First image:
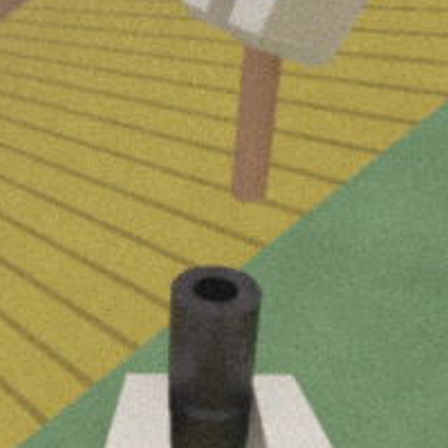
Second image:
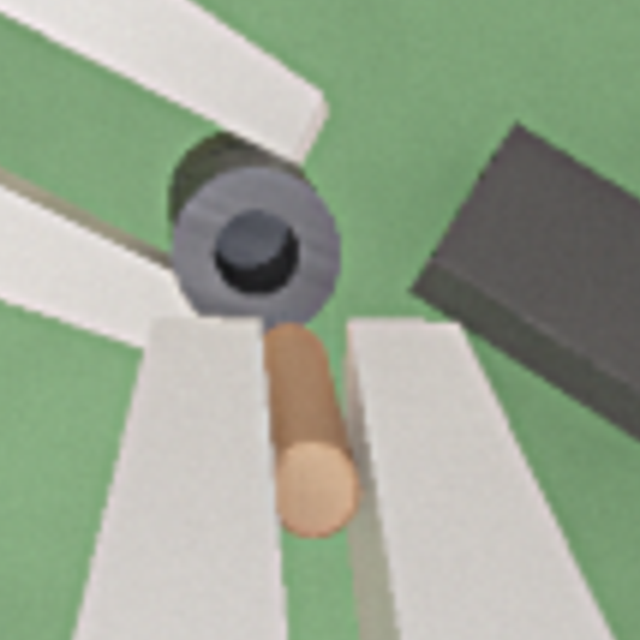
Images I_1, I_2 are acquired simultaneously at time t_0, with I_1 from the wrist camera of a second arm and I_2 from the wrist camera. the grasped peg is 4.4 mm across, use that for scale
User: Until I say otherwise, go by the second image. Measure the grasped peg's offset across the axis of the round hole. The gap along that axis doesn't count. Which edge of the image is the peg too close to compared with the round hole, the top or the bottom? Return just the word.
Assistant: bottom
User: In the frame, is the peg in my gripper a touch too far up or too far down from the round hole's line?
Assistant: down
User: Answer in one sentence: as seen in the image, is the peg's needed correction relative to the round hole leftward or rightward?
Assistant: Its needed correction is leftward.
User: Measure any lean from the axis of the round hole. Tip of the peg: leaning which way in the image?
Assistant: Right
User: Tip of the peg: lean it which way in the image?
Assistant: Left
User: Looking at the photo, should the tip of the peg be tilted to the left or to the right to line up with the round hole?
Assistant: To the left.
